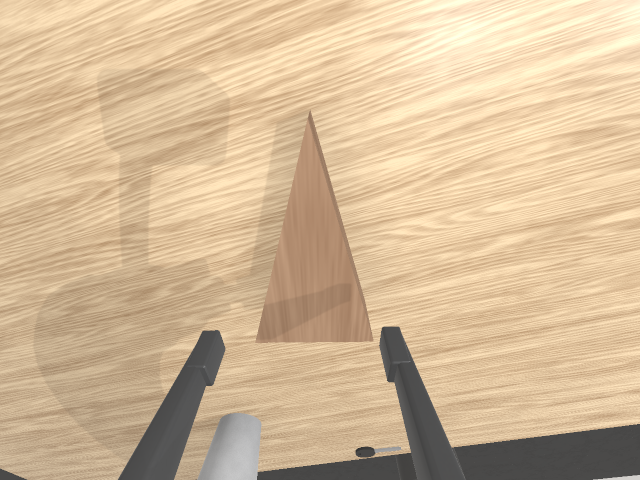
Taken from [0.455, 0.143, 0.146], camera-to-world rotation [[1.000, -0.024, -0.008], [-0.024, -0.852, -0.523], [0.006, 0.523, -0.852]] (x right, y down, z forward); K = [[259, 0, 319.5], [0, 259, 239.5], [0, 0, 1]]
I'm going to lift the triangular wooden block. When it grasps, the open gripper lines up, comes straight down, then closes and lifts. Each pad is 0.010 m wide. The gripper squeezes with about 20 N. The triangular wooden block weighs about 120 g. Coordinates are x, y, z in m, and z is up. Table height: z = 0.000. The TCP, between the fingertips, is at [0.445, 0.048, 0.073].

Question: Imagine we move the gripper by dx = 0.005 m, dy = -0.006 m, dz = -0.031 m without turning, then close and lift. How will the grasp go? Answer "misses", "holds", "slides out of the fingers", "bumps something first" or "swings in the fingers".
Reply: misses

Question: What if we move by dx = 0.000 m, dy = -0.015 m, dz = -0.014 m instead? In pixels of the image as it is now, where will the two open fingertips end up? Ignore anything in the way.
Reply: [238, 335] and [371, 332]

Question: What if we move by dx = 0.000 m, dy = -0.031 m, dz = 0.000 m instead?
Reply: [237, 380] and [374, 378]

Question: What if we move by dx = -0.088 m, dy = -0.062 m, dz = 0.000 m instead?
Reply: [91, 414] and [212, 412]

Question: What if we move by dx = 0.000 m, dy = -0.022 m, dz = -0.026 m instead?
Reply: [245, 326] and [367, 323]

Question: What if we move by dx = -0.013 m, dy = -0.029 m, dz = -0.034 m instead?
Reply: [229, 323] and [342, 321]

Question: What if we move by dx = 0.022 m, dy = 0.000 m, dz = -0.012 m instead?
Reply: [277, 317] and [422, 313]
